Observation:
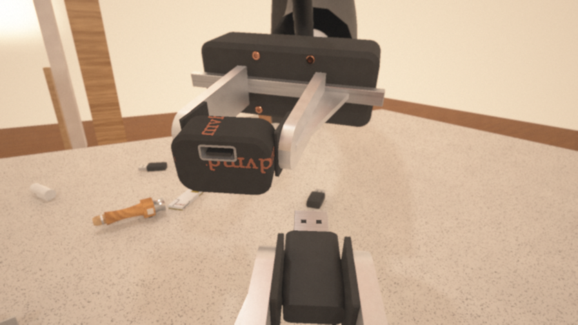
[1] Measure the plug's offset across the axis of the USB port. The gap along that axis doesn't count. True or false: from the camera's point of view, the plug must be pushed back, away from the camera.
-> False
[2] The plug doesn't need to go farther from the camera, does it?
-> No, it doesn't.
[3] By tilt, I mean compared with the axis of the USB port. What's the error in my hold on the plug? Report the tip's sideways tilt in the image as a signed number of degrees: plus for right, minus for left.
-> -2°
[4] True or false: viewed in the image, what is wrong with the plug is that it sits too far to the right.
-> True
